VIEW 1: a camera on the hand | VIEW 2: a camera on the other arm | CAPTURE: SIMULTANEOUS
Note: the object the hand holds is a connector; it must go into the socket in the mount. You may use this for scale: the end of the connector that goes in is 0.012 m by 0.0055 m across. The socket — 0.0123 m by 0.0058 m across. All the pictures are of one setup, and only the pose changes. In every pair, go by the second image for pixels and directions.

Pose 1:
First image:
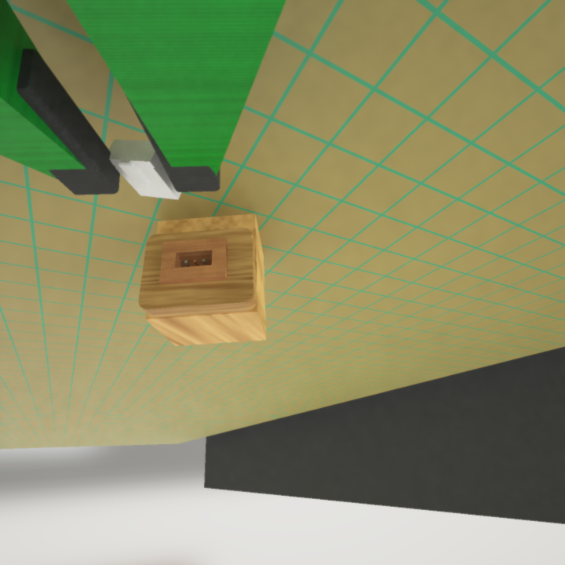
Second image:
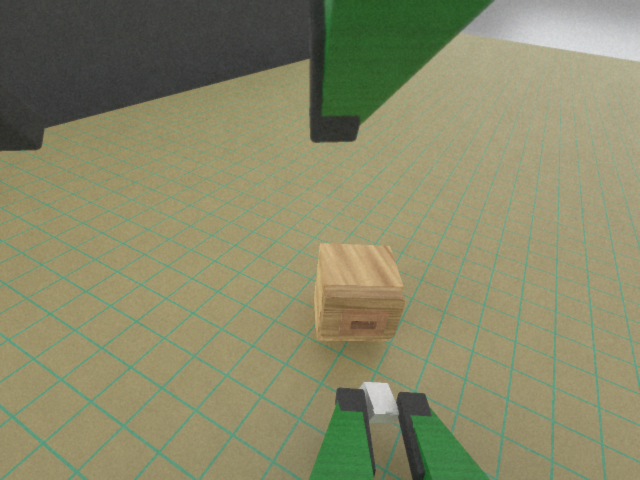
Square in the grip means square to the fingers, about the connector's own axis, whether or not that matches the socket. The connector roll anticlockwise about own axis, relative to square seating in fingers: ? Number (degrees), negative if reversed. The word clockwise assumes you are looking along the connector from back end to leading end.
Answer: -20
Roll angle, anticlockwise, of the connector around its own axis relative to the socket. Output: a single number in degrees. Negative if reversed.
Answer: -20
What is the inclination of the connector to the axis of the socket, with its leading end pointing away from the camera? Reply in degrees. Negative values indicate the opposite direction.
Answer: -2
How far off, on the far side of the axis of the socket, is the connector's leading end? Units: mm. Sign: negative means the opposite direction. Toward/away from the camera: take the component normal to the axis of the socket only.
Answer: 4.4
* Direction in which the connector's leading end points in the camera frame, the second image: [-0.24, -0.59, 0.77]
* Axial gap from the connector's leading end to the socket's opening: 28.6 mm

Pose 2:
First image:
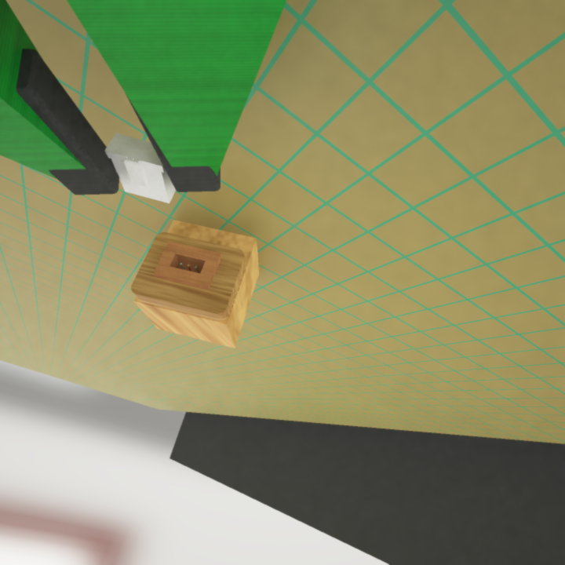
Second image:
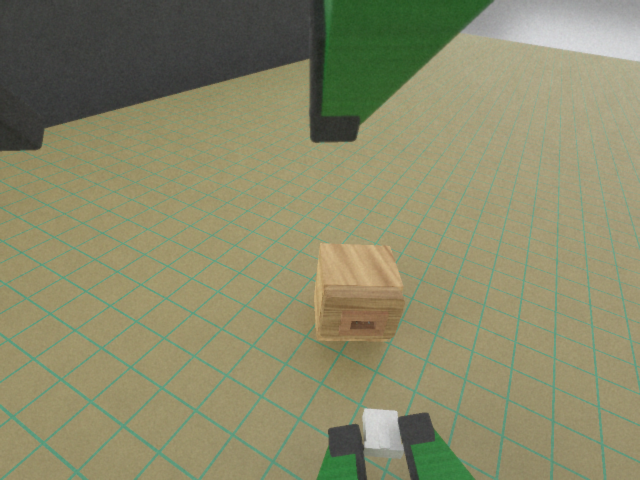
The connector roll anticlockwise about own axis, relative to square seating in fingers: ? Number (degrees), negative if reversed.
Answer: -16
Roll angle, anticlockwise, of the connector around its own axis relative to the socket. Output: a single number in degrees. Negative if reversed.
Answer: 1
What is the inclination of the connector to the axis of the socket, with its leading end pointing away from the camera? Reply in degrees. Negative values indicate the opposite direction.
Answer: 2
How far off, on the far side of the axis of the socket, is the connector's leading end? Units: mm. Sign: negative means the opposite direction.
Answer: -3.3
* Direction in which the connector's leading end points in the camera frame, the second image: [0.05, -0.59, 0.80]
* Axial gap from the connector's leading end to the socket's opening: 44.4 mm

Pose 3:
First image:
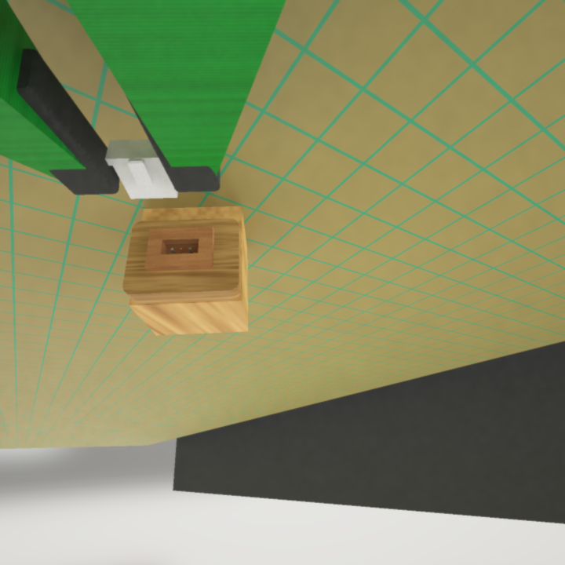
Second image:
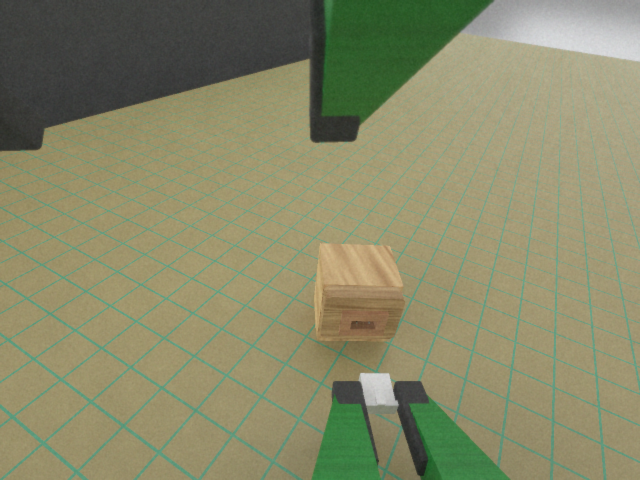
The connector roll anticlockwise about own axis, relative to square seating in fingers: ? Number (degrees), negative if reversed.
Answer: 0
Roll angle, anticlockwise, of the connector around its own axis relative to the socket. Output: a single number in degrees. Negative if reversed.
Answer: 0
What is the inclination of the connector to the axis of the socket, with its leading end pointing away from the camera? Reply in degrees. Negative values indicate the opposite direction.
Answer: 0
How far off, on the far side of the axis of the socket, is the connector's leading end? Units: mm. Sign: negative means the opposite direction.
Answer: 0.0
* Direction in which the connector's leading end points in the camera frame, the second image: [-0.06, -0.60, 0.80]
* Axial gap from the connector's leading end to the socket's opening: 27.2 mm

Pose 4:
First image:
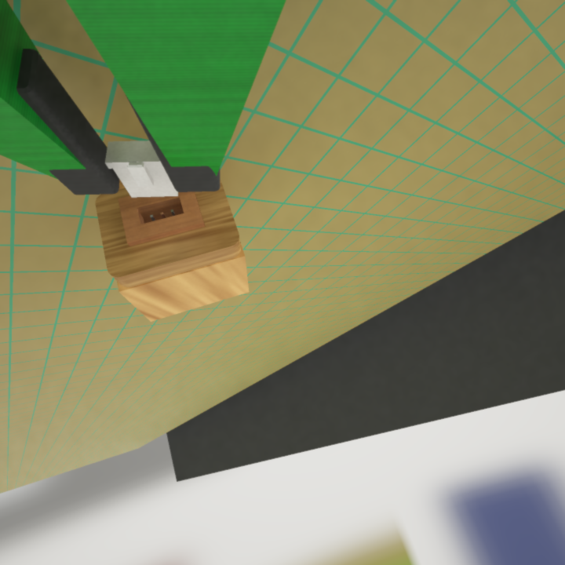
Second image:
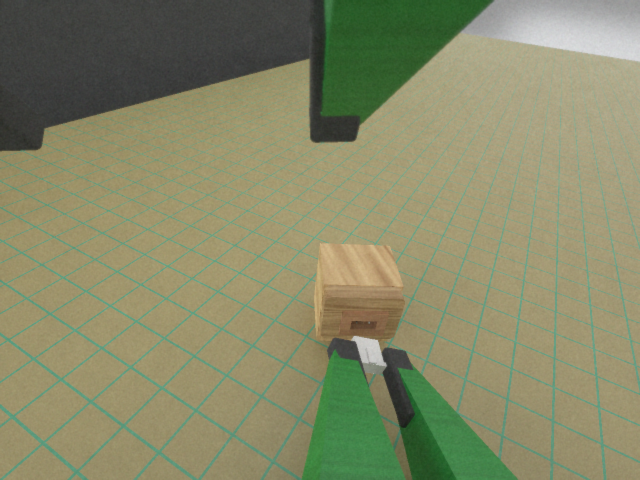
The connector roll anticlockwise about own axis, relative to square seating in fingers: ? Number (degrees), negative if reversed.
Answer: 0
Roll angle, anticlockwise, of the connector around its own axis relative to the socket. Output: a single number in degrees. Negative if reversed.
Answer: -16
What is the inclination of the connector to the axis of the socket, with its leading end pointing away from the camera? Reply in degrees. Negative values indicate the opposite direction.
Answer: 0
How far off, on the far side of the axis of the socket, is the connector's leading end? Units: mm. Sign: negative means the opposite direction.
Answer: 0.4
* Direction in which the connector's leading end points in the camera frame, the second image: [-0.09, -0.59, 0.81]
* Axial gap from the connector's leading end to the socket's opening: 8.6 mm

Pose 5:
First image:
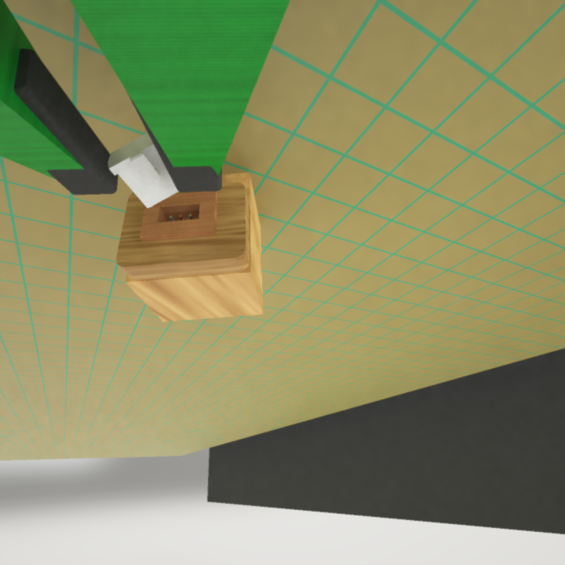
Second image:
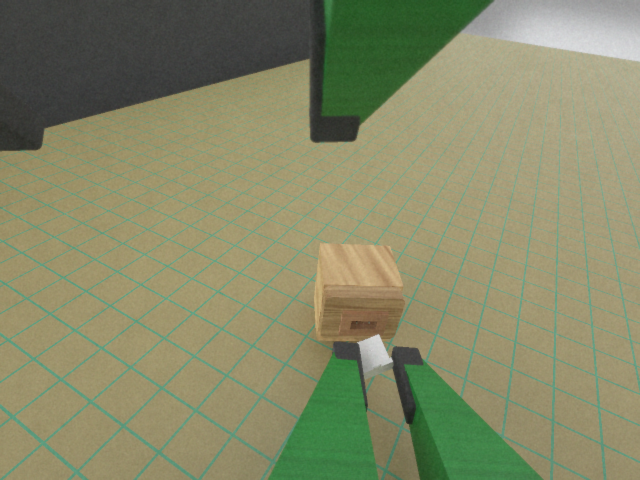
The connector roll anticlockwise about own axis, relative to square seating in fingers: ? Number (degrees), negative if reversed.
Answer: 21
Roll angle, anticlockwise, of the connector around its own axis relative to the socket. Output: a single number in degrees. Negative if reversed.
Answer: 22
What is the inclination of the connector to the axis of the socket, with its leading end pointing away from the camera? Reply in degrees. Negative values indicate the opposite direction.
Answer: -8
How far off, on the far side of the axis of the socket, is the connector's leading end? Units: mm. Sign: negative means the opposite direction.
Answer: -2.3
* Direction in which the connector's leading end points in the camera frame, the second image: [-0.26, -0.65, 0.72]
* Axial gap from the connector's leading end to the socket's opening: 11.3 mm
